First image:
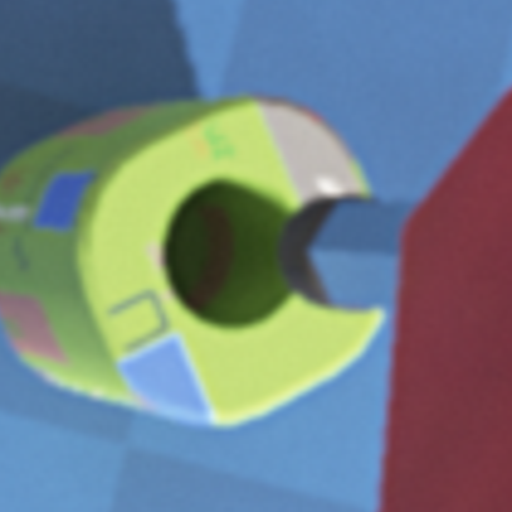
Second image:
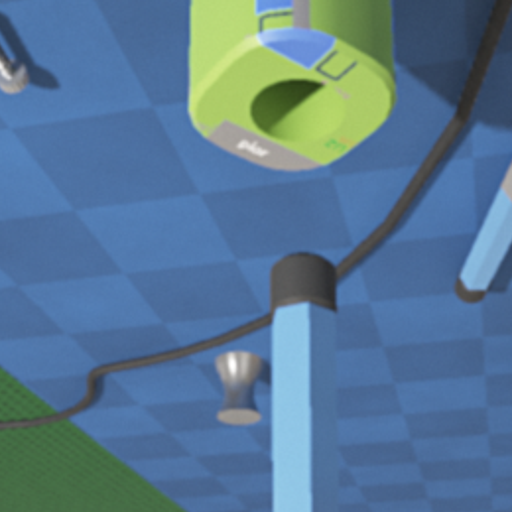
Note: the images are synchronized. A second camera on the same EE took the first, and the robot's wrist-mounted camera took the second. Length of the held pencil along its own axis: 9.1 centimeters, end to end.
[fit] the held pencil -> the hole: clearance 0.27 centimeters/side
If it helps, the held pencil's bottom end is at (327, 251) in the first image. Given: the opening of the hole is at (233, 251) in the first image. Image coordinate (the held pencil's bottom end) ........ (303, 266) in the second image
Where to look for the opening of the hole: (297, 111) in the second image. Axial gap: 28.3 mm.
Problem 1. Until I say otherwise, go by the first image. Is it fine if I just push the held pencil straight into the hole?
Yes. It's lined up and straight, so guide it straight in.
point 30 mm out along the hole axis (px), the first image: (338, 259)
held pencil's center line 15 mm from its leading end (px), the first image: (389, 256)
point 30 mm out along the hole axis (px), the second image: (299, 274)
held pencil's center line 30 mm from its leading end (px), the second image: (305, 444)
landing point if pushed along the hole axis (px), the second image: (301, 113)
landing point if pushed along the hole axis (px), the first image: (230, 245)
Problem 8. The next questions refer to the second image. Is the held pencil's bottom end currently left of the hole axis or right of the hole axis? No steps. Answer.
right
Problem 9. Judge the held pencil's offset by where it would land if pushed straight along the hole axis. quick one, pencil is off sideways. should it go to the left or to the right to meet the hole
to the left
